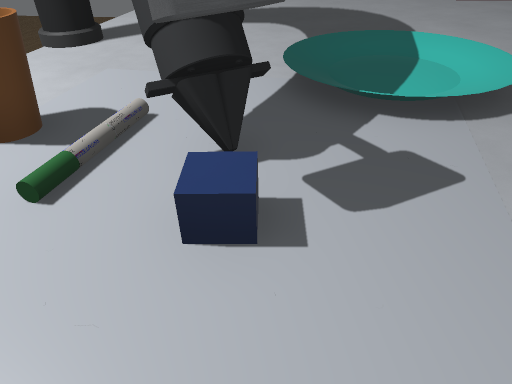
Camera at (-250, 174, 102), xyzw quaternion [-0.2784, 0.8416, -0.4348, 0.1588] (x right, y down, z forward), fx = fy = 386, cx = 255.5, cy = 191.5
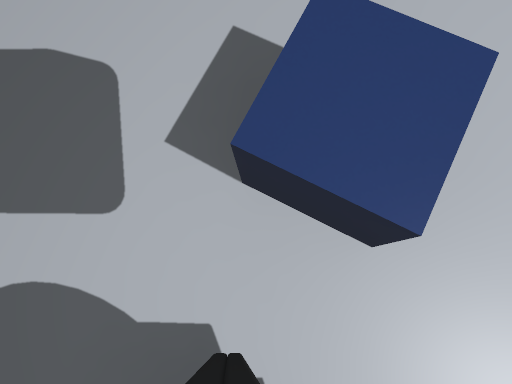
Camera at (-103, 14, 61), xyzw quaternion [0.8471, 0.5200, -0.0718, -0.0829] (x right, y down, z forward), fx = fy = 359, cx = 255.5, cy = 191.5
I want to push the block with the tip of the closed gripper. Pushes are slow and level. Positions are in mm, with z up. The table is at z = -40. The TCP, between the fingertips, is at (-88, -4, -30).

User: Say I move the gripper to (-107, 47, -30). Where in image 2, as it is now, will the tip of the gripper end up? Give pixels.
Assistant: (377, 198)

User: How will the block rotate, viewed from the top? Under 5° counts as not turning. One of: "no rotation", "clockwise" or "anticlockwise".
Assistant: anticlockwise

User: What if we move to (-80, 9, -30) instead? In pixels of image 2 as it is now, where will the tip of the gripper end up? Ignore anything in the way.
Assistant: (294, 372)
